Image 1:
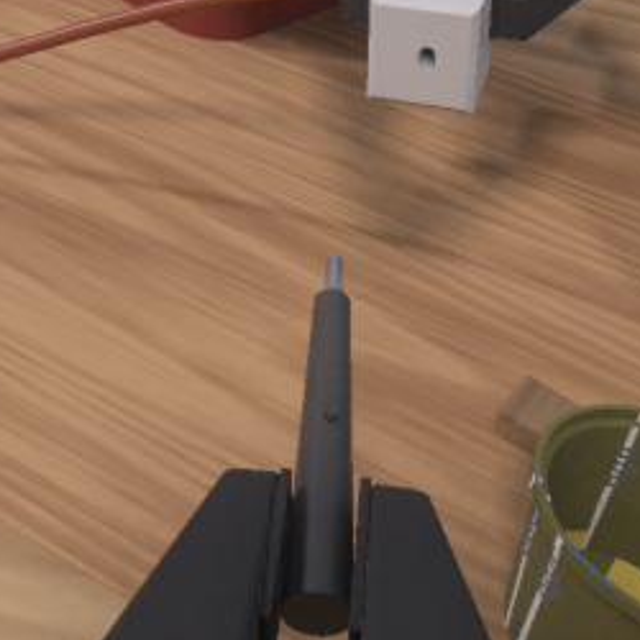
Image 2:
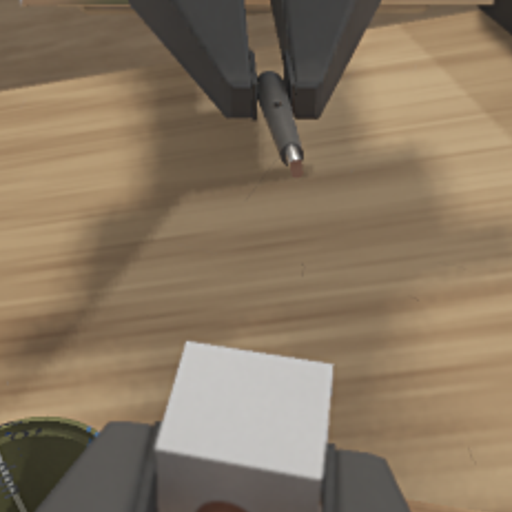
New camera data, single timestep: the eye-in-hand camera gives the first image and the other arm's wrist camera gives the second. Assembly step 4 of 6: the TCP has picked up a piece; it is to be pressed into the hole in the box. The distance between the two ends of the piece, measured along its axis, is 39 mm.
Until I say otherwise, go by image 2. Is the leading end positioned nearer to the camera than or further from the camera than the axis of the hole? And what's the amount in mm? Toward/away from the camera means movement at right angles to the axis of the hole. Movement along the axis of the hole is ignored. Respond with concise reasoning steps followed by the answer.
Image 2: leading end at (296, 168), hole at (249, 403)
Image 1: leading end at (333, 265), hole at (426, 58)
Let g be the gap along the axis, d the offset away from image 2's camera, and s the offset to the right in image 2
s ≈ 0.1 mm
In image 2 it looks 36.2 mm out along the axis: 0.73 g - 0.68 d = 36.2
In image 1 it looks 25.1 mm out along the axis: 0.48 g + 0.79 d + 0.38 s = 25.1
Solving: g = 50.5 mm, d = 1.0 mm
So: 1.0 mm further
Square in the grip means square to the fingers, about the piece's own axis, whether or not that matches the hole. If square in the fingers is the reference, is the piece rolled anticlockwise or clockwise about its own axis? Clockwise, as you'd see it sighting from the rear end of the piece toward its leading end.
Clockwise
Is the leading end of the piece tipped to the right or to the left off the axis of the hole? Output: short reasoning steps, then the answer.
Leading end at (296, 168)
30 mm back along its center line: (274, 102)
If it were straight, that would be at (313, 80)
The difference has a component of 34.5 px to the left
At about 5.4 px/mm, that's 34.5 / 5.4 = 6.4 mm
Its rear end leans asin(6.4 / 30) = 12° that way, so its leading end points to the right
So: Right
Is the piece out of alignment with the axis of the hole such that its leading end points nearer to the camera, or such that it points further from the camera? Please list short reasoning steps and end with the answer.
Leading end at (296, 168)
30 mm back along its center line: (274, 102)
If it were straight, that would be at (313, 80)
The difference has a component of 26.5 px further from the camera
At about 4.64 px/mm, that's 26.5 / 4.64 = 5.7 mm
Its rear end leans asin(5.7 / 30) = 11° that way, so its leading end points nearer to the camera
So: Nearer
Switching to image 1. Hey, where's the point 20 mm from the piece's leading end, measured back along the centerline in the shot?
(326, 420)
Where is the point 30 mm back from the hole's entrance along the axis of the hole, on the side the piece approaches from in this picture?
(378, 162)
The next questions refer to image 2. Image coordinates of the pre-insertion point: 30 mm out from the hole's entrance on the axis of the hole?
(281, 242)
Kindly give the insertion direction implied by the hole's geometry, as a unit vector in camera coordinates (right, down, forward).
[-0.25, 0.43, -0.87]
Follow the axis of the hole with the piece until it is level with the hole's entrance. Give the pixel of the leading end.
(249, 409)
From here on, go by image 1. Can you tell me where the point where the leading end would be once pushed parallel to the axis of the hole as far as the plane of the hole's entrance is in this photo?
(426, 64)
